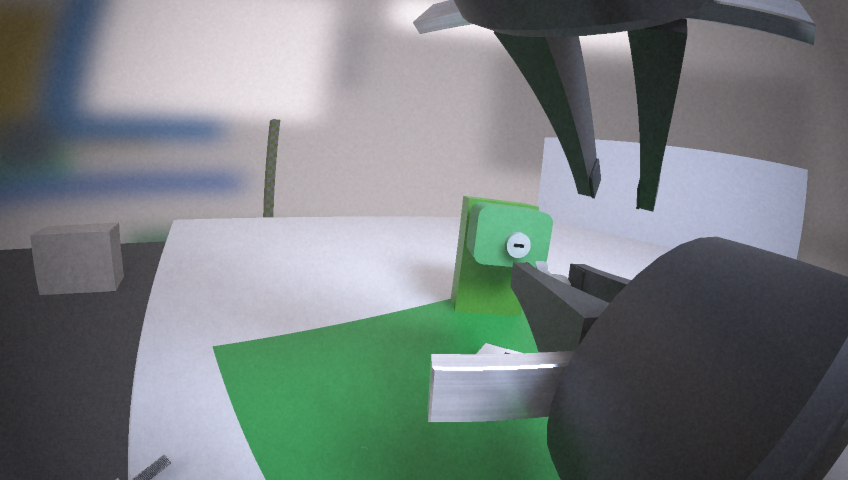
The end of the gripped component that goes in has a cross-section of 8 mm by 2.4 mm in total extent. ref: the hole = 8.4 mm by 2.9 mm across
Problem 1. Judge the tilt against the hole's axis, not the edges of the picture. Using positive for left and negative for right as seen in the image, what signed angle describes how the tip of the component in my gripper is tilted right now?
-15.8°
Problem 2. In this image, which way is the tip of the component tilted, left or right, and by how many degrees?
Right, 15.8 degrees
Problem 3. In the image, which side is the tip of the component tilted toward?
Right
